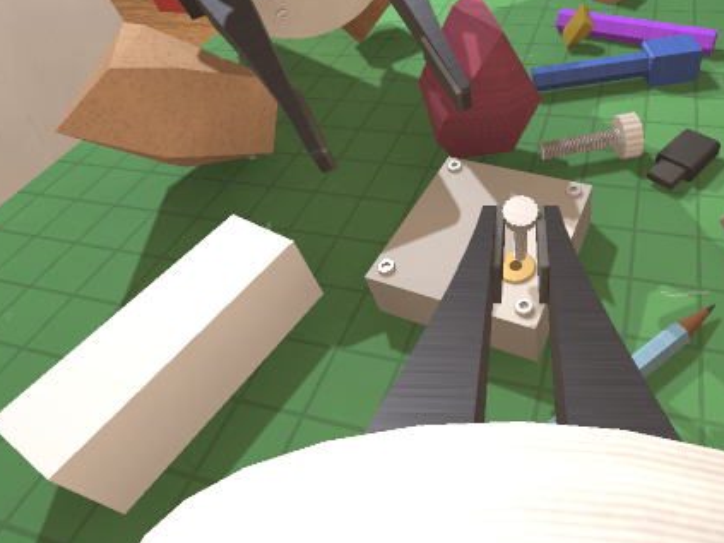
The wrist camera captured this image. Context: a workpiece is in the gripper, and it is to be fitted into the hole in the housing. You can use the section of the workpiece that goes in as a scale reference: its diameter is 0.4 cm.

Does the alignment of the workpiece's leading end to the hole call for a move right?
No
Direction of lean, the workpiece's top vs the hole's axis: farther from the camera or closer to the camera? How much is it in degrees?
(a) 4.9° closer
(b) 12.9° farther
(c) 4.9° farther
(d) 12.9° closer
d
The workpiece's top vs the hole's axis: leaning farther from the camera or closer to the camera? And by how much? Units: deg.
Closer, 12.9°
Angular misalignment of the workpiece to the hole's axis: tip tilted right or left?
Left
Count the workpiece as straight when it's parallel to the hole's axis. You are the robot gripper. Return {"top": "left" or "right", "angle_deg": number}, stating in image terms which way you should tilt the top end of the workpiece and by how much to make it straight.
{"top": "left", "angle_deg": 2.4}
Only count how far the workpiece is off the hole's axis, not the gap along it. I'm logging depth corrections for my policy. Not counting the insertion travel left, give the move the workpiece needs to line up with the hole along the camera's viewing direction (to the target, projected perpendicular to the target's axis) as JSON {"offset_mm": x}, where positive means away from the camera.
{"offset_mm": 2.4}
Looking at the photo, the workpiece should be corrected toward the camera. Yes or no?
No
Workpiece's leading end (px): (520, 255)
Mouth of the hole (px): (515, 265)
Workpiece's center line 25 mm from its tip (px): (520, 213)
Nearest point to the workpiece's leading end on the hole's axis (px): (514, 250)
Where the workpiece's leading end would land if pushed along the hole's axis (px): (521, 270)
